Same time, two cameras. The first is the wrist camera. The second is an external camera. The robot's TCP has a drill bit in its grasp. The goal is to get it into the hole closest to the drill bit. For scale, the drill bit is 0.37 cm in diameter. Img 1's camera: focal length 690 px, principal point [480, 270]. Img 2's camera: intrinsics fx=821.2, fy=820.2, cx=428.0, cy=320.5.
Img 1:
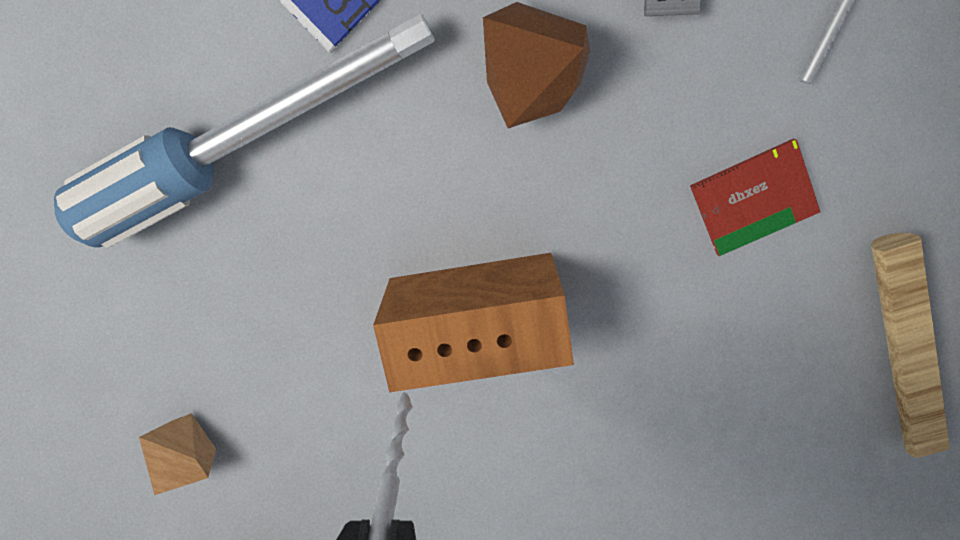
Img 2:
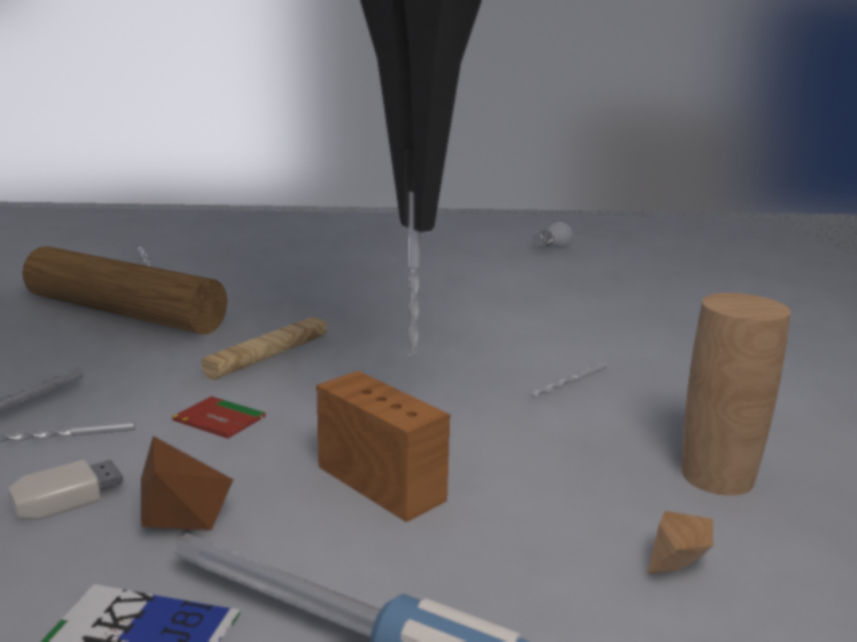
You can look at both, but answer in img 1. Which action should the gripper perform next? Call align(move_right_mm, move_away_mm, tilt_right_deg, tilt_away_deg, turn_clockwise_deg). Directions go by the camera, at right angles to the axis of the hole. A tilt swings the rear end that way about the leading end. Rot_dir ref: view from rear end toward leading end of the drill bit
align(0.0, 0.0, 0, 0, 0)
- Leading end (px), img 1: [406, 398]
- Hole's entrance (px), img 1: [414, 354]
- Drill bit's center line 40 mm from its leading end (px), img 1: [384, 512]
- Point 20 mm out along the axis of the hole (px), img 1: [407, 392]
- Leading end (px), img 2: [412, 353]
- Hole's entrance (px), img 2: [411, 414]
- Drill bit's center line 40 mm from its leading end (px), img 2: [414, 239]
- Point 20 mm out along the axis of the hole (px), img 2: [412, 361]
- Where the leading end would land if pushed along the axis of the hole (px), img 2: [411, 414]
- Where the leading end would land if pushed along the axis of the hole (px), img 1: [414, 354]
